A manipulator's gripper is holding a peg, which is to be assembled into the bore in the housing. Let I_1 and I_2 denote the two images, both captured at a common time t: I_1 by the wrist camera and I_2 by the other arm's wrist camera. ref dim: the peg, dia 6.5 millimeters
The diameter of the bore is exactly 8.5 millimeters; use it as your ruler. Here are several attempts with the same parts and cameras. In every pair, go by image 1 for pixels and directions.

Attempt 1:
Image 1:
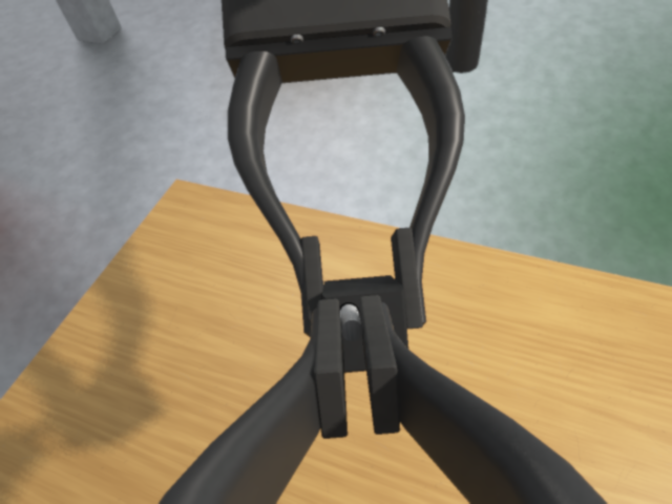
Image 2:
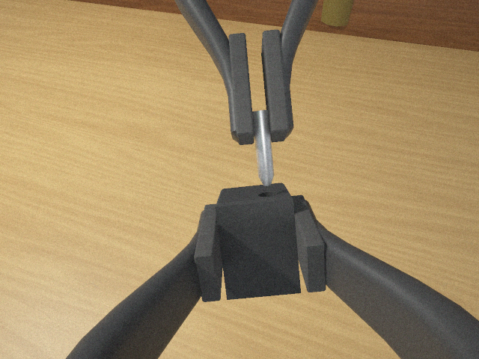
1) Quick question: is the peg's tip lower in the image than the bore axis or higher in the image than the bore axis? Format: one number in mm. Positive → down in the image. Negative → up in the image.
-1.6
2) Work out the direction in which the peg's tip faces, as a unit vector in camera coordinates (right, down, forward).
[-0.01, -0.07, 1.00]

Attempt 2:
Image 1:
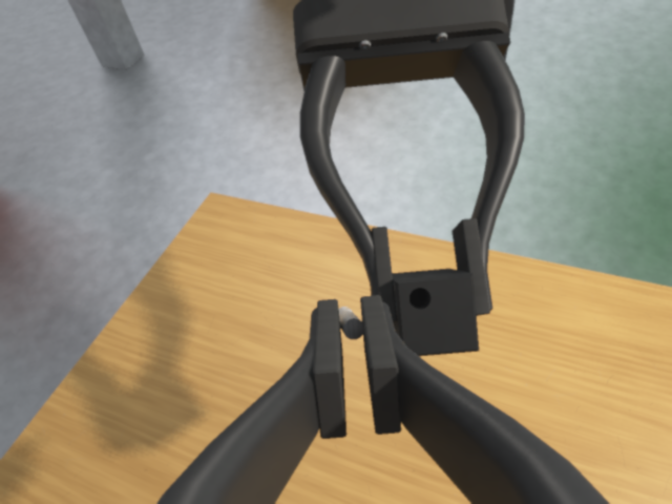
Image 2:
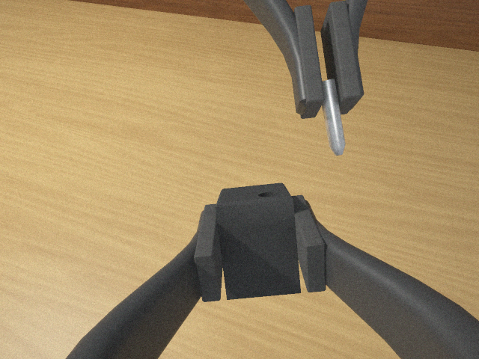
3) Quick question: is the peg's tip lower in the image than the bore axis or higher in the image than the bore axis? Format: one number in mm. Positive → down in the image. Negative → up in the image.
4.2
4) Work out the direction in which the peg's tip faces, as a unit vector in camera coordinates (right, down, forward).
[-0.09, -0.02, 1.00]

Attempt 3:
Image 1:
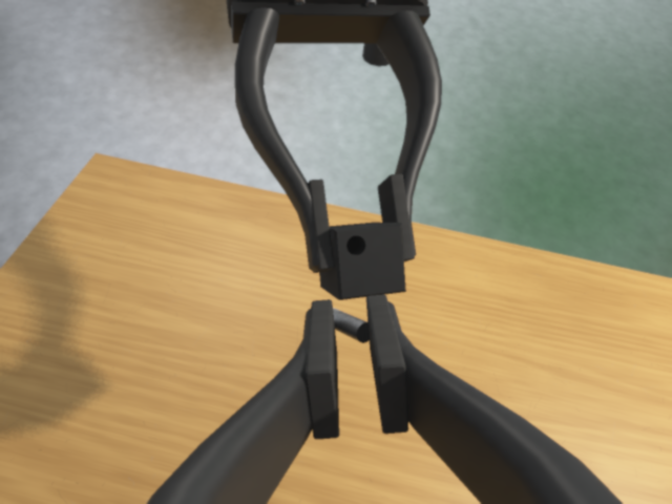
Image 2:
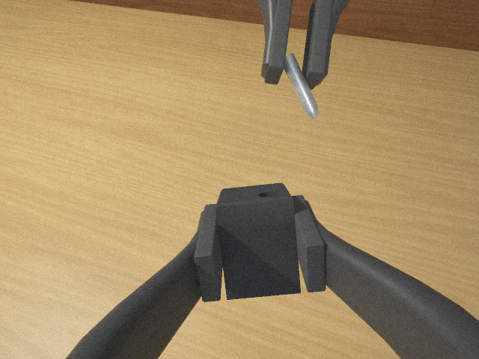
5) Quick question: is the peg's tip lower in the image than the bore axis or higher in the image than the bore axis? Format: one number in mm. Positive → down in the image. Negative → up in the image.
21.0
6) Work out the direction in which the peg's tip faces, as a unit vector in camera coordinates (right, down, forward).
[-0.55, -0.13, 0.82]

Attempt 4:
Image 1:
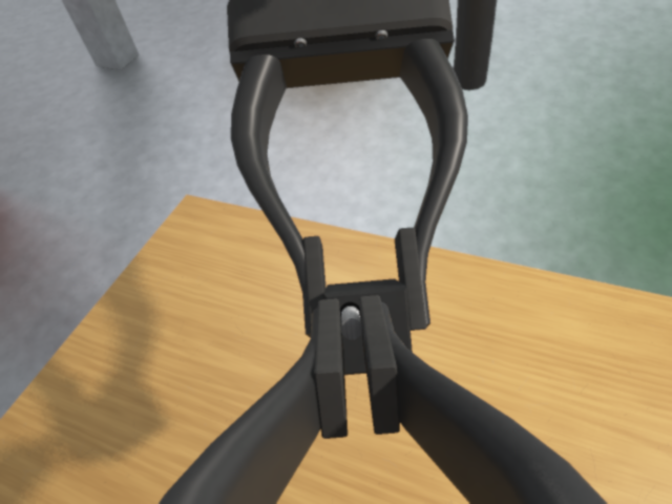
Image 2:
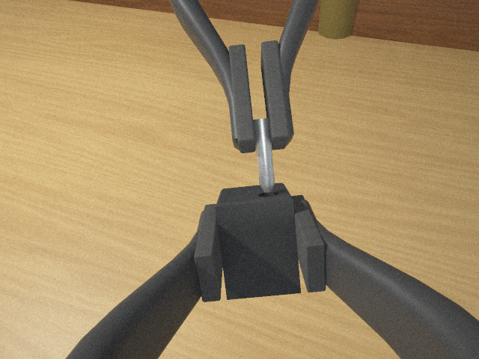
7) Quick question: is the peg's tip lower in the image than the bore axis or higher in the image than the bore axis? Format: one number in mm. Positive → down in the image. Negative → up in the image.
0.0
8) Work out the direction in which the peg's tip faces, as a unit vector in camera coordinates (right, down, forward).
[0.02, -0.02, 1.00]

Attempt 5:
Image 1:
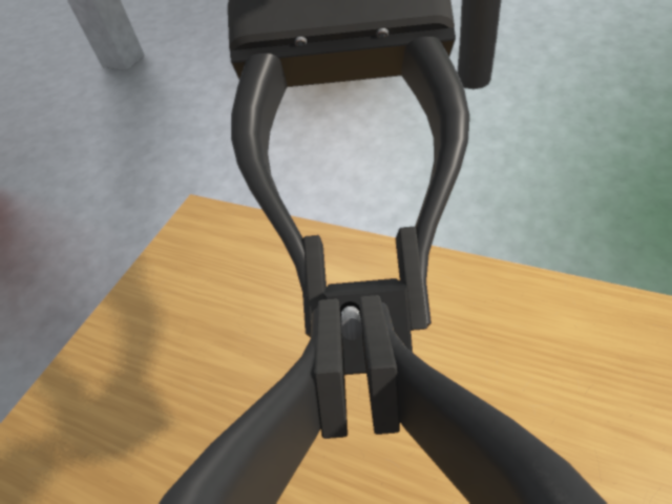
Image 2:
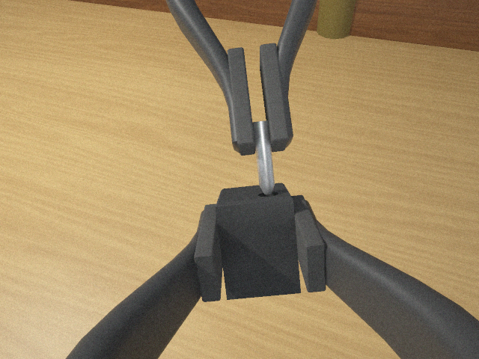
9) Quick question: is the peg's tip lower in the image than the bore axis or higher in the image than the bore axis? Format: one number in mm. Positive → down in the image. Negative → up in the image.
0.3
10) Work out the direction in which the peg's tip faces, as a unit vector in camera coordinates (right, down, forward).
[0.02, -0.02, 1.00]

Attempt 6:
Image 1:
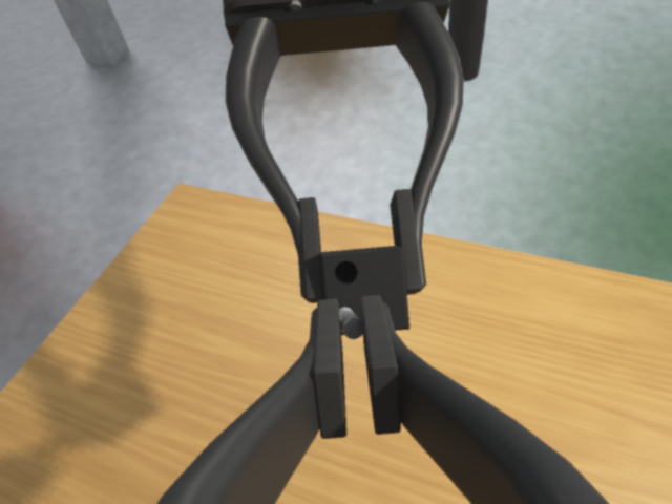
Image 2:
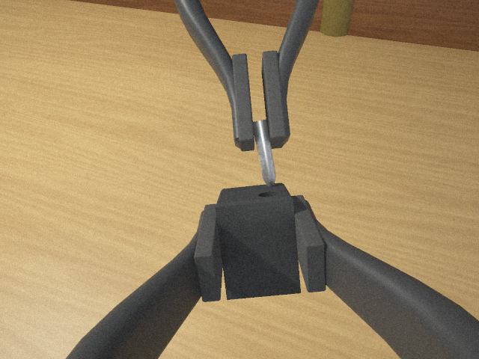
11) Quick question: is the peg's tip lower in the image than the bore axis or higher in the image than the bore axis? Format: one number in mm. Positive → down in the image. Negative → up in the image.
15.3
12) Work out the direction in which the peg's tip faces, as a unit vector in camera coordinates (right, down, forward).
[-0.08, 0.00, 1.00]
